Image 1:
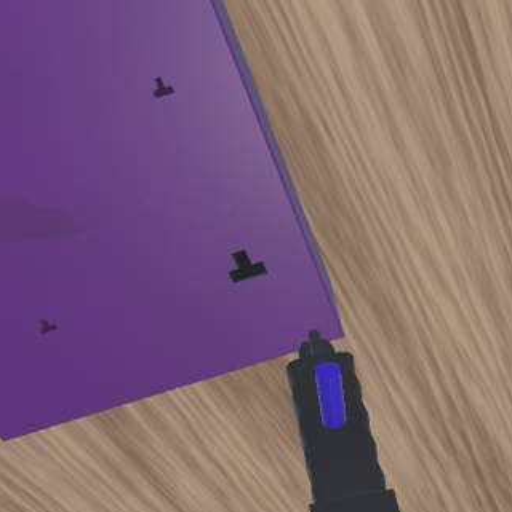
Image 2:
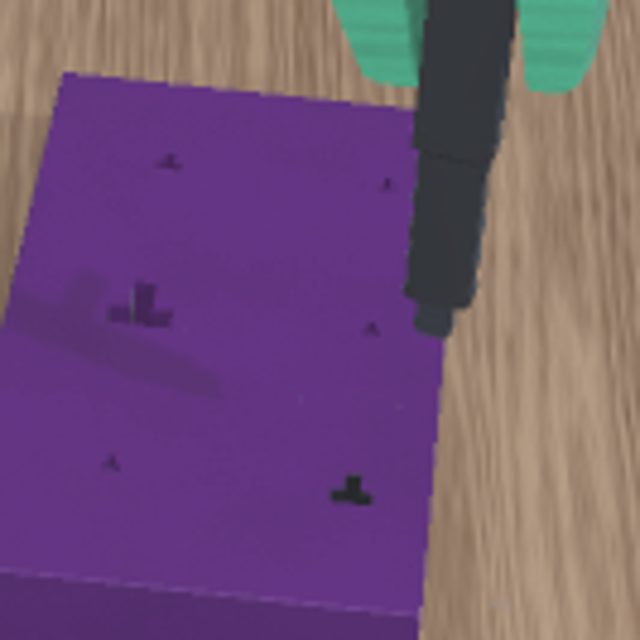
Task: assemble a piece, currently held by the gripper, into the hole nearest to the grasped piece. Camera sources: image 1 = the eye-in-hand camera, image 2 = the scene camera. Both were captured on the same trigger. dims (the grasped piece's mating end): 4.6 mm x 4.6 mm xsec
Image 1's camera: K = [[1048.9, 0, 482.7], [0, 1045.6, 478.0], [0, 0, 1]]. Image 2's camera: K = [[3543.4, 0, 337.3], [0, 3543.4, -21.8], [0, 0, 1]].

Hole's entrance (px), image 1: [244, 265]
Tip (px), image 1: [313, 337]
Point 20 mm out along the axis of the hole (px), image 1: [262, 361]
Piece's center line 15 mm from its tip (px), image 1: [333, 423]
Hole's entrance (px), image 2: [352, 488]
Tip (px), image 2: [435, 328]
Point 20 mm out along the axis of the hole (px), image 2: [364, 367]
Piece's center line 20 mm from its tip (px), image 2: [450, 200]
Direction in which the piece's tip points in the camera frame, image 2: [-0.07, 0.81, 0.58]
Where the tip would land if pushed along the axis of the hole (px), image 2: [419, 469]
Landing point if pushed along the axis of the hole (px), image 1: [287, 225]
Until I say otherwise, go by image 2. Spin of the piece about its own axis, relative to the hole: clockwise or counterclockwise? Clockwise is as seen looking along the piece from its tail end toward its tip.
Clockwise
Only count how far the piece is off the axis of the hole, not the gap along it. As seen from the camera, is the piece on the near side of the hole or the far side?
far
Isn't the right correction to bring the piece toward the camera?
Yes
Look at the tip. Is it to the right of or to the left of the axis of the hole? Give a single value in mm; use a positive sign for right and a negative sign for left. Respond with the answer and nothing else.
8
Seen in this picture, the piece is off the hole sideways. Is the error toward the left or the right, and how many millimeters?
Toward the right, 8 mm
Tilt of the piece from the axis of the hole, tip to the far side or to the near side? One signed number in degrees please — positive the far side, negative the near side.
0.0
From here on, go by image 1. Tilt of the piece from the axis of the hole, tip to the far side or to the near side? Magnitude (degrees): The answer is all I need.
0.0°
